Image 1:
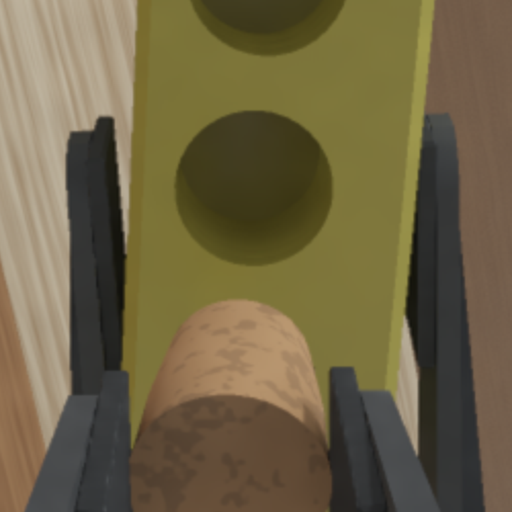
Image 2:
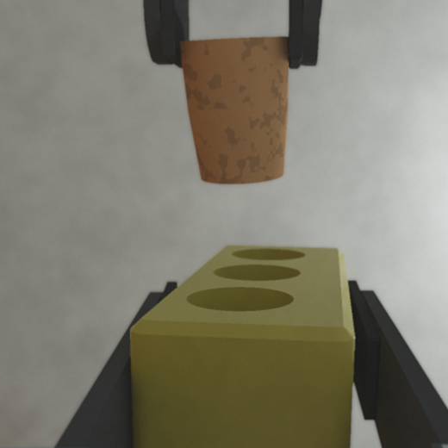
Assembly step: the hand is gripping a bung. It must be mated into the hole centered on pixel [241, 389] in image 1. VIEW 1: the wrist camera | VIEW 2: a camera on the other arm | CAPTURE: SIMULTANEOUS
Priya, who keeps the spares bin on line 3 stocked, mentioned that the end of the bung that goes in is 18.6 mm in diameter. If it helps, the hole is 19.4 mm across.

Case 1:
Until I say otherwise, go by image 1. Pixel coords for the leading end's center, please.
[239, 364]
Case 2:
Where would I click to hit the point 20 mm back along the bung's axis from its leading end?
[231, 458]
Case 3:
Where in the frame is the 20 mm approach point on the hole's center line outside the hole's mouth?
[244, 447]
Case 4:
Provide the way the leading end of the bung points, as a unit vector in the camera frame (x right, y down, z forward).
[0.03, -0.43, 0.90]
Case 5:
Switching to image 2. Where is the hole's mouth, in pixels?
[240, 298]
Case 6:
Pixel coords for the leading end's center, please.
[242, 176]
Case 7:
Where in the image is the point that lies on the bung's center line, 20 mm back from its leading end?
[235, 67]
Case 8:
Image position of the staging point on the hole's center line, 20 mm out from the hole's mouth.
[240, 186]
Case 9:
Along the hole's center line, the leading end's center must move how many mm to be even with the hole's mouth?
22 mm
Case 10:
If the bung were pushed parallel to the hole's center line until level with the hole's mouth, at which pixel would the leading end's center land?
[241, 286]
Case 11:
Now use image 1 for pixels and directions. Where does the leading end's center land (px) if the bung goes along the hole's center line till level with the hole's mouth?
[236, 309]
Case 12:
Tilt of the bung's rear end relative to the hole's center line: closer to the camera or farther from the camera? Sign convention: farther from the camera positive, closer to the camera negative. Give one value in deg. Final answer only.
8.8
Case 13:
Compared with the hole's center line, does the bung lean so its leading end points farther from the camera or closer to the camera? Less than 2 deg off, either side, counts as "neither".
Closer
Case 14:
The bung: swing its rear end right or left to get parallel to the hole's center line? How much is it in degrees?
Right, 3.5 deg
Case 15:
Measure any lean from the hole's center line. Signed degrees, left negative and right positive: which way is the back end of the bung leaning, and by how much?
-3.5°
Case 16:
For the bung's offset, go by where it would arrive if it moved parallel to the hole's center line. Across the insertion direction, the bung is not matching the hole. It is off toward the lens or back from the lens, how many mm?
Toward the lens, 11 mm.
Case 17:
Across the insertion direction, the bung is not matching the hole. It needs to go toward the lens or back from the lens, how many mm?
Back from the lens, 11 mm.
